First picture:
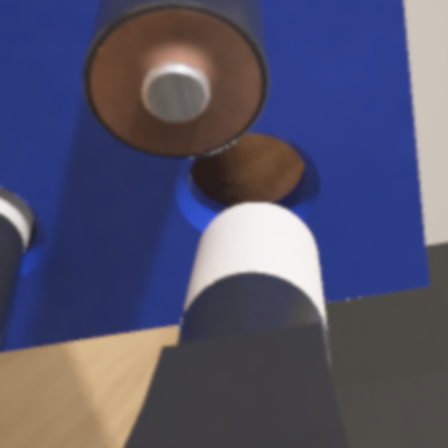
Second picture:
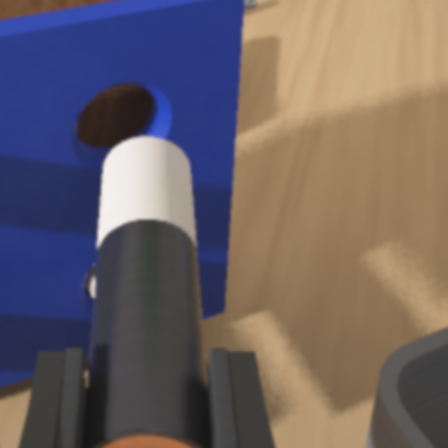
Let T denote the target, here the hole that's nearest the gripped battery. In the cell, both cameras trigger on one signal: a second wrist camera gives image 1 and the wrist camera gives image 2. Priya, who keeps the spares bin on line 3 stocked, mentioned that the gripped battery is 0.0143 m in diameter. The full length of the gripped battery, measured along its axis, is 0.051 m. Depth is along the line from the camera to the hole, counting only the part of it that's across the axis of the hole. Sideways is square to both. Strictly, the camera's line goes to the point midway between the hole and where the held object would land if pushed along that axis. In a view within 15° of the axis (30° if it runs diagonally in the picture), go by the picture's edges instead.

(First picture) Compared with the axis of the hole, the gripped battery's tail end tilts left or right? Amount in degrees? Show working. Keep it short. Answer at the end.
Tip at (257, 259)
10 mm back along its center line: (255, 297)
If it were straight, that would be at (261, 325)
The difference has a component of 4.6 px left
At about 9.27 px/mm, that's 4.6 / 9.27 = 0.5 mm
Its tail end leans asin(0.5 / 10) = 3° that way, so its tip points right
Answer: Left, 3 degrees

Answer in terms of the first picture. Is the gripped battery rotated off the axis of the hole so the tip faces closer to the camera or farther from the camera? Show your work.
If it were straight, the gripped battery would be seen about 45° from end-on
It's seen about 24° from end-on
Its tail end leans 45 - 24 = 21° closer to the camera, so its tip points farther from the camera
Answer: Farther

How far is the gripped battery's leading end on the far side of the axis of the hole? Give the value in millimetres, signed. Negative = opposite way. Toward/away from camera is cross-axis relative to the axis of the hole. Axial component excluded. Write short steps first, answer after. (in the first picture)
The first picture: tip at (257, 259), hole at (248, 189)
The second picture: tip at (146, 170), hole at (122, 127)
Let g be the gap along the axis, d the offset away from the first picture's camera, and s the offset to the right in the first picture
s ≈ 0.6 mm
In the first picture it looks 8.3 mm out along the axis: 0.64 g + 0.77 d = 8.3
In the second picture it looks -0.3 mm across the axis (right is positive): 0.85 d + 0.53 s = -0.3
Solving: g = 13.8 mm, d = -0.7 mm
Answer: -0.7
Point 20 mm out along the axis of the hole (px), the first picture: (254, 304)
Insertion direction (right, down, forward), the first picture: [-0.04, -0.51, 0.86]
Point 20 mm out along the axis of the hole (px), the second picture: (165, 196)
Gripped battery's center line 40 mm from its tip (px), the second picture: (146, 389)
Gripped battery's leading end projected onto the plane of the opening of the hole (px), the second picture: (119, 125)
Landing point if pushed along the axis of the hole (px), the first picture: (252, 185)

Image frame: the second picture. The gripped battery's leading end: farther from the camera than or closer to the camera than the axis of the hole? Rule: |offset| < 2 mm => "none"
none
